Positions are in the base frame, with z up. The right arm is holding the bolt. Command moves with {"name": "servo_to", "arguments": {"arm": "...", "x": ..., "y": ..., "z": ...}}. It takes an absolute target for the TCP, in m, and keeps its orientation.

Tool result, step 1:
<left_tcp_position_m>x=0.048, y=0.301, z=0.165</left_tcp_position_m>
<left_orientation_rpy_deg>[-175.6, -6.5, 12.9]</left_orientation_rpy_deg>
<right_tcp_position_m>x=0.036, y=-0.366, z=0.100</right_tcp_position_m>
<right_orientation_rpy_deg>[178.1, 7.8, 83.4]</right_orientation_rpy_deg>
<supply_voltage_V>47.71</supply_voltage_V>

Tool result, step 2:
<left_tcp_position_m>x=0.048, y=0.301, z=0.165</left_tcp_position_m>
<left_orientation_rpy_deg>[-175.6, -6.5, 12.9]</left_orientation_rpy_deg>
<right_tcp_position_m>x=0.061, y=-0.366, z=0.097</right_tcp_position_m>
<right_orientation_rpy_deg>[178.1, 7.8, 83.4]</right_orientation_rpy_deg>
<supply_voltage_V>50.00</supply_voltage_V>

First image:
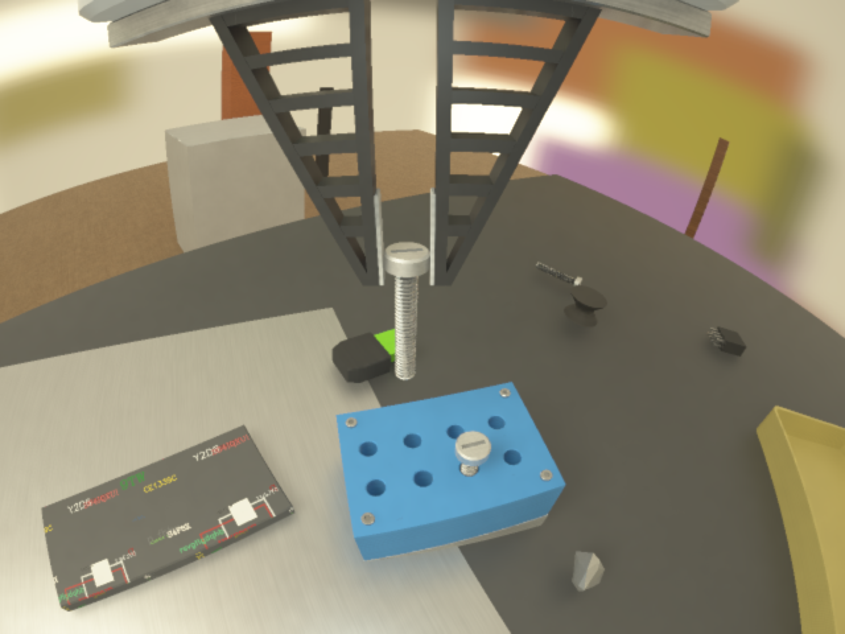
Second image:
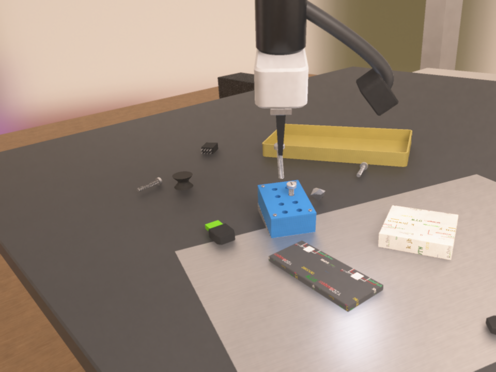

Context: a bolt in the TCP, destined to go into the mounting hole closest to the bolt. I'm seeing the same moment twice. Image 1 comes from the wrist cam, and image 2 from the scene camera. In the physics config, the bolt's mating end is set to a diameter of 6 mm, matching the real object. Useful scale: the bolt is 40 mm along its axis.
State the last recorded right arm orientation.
[178.1, 7.8, 83.4]
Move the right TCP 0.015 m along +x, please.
{"name": "servo_to", "arguments": {"arm": "right", "x": 0.076, "y": -0.366, "z": 0.097}}
